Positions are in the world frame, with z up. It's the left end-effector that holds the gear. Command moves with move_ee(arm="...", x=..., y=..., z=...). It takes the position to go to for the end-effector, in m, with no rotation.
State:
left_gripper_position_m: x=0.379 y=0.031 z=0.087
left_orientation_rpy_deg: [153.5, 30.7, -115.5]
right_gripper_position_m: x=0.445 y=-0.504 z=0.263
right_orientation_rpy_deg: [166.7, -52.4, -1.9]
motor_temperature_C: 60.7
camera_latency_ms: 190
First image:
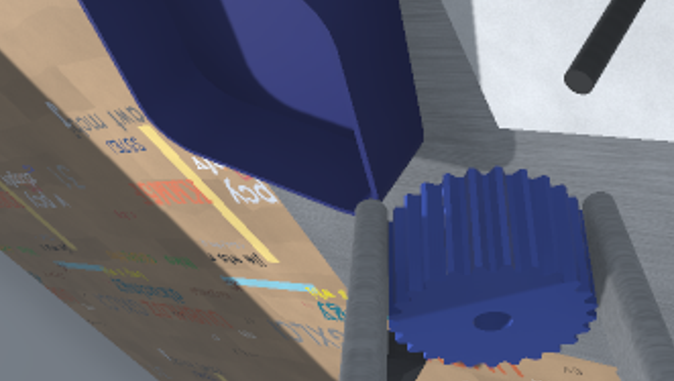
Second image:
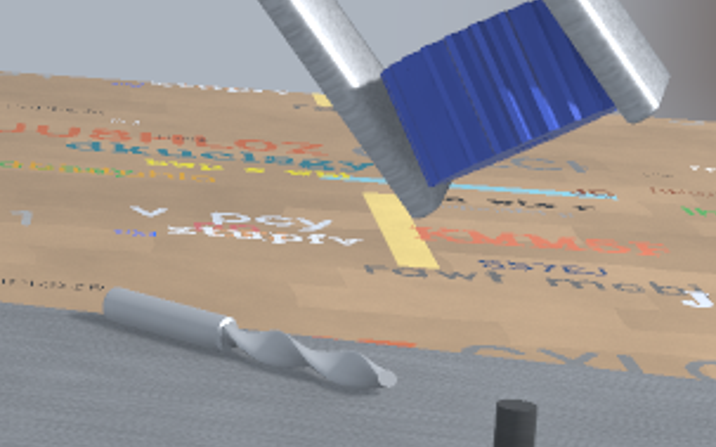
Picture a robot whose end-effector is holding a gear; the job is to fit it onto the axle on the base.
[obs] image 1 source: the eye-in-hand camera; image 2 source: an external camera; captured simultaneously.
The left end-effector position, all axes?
x=0.379 y=0.031 z=0.087
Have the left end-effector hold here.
move_ee(arm="left", x=0.379, y=0.031, z=0.087)
